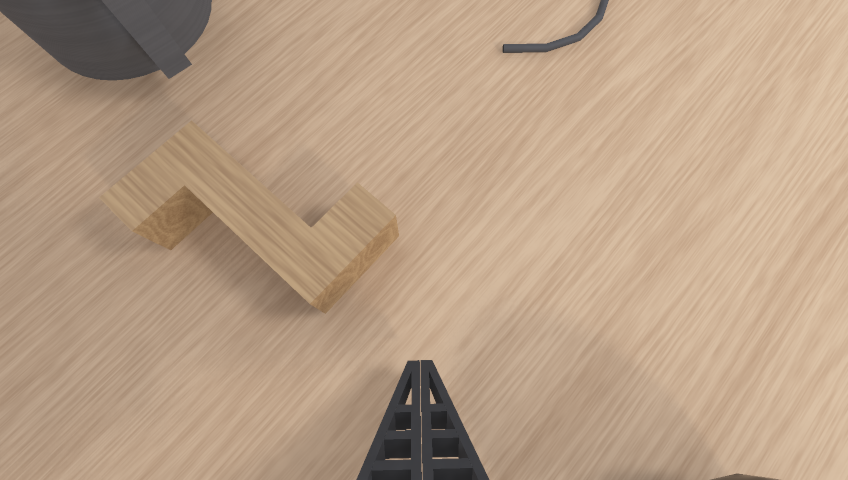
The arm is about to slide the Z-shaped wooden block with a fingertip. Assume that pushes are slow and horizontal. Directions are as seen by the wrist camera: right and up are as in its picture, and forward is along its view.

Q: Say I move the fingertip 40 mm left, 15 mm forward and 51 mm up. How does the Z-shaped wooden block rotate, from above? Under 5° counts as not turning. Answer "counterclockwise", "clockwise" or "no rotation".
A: counterclockwise

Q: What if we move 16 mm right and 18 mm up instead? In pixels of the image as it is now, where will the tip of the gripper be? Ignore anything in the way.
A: [462, 318]
